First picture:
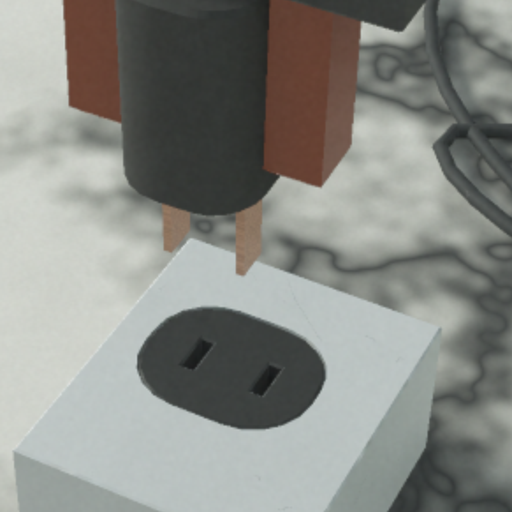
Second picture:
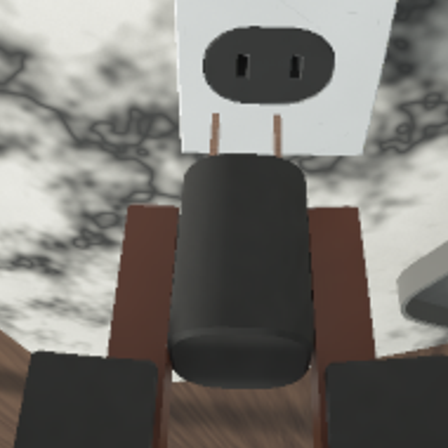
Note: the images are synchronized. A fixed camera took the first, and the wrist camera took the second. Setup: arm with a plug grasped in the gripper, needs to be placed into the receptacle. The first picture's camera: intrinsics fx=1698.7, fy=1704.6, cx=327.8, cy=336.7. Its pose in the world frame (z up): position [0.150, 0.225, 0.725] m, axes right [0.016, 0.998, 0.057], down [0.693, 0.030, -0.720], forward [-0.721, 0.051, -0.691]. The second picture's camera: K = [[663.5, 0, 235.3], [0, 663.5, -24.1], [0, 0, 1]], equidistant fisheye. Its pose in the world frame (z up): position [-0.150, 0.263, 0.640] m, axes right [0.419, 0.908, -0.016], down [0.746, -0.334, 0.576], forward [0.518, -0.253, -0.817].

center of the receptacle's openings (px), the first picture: (231, 366)
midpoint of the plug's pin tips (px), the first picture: (212, 253)
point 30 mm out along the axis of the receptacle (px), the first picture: (235, 227)
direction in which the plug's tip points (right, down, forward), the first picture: [-0.04, 0.72, 0.69]
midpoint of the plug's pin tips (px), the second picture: (246, 123)
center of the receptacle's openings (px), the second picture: (269, 67)
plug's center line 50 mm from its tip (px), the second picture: (240, 344)
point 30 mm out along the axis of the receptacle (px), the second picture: (272, 167)
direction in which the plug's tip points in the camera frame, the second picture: [0.03, -0.58, 0.82]
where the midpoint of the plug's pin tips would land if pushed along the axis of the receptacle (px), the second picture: (246, 58)
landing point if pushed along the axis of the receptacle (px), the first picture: (211, 345)
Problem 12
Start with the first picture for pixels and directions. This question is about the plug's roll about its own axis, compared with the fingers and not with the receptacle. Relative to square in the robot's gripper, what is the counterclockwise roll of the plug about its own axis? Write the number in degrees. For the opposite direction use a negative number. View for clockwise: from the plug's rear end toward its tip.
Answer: 0
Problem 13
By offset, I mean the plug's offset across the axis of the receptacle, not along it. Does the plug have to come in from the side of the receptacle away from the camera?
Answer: Yes
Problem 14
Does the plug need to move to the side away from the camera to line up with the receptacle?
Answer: No
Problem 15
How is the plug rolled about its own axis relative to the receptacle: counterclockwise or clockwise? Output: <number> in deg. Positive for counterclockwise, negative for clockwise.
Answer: 1
